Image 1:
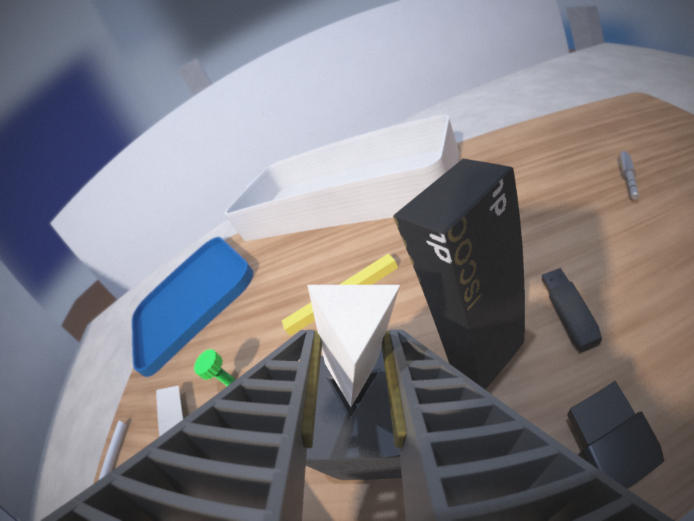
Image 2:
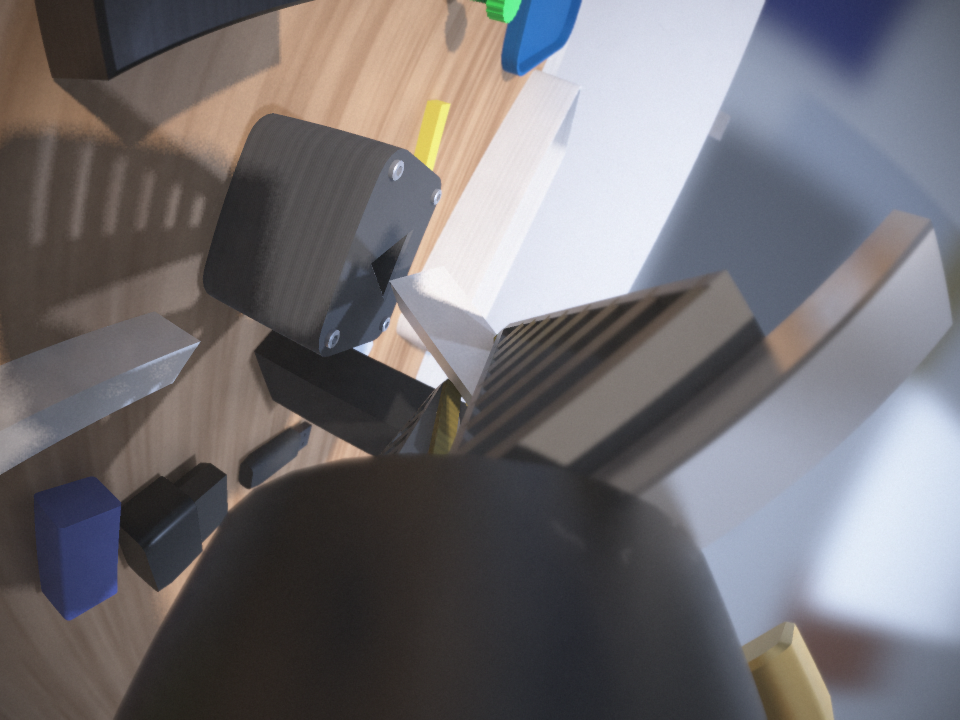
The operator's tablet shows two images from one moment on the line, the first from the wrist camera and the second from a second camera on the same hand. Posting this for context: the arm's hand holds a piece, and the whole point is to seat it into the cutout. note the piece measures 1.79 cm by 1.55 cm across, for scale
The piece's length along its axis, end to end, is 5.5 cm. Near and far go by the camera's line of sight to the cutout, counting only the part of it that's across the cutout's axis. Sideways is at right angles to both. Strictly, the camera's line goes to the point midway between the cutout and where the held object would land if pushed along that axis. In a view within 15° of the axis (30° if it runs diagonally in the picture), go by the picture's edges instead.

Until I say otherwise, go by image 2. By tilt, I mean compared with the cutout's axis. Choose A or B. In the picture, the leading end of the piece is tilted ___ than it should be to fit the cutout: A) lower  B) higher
B
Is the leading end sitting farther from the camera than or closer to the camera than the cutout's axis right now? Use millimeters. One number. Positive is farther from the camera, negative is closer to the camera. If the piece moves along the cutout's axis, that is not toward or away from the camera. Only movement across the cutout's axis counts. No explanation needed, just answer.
+0.3
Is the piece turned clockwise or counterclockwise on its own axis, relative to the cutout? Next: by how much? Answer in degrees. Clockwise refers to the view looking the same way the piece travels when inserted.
counterclockwise, 1°
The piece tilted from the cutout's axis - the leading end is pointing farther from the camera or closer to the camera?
farther
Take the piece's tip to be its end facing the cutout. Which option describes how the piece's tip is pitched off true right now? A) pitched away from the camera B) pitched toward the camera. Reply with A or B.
A
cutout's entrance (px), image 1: (351, 388)
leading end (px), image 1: (350, 377)
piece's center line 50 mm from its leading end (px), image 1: (353, 319)
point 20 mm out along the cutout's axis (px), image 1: (326, 361)
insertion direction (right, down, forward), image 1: [0.41, 0.71, 0.58]
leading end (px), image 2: (411, 286)
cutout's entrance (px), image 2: (390, 265)
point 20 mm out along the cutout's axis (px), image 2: (457, 294)
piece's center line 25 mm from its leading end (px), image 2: (465, 359)
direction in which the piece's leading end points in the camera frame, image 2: [-0.58, -0.78, 0.22]
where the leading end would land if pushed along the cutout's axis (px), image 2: (386, 275)
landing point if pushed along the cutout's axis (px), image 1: (359, 387)
